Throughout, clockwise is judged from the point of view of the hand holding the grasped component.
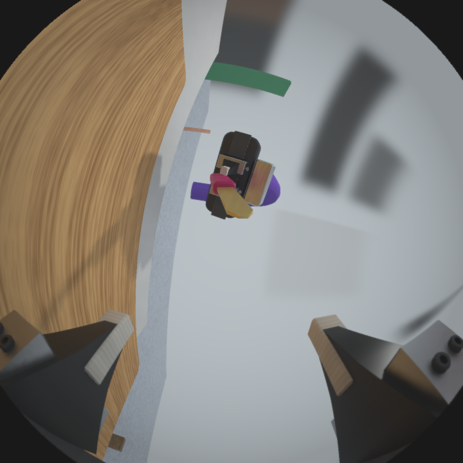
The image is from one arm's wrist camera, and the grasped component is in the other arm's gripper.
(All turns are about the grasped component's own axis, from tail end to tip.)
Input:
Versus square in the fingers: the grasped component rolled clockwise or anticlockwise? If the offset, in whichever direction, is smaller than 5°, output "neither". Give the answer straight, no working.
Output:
clockwise
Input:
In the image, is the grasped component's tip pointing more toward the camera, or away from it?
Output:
toward
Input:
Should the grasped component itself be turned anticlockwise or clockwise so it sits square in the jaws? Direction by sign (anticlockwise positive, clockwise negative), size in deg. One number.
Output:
14
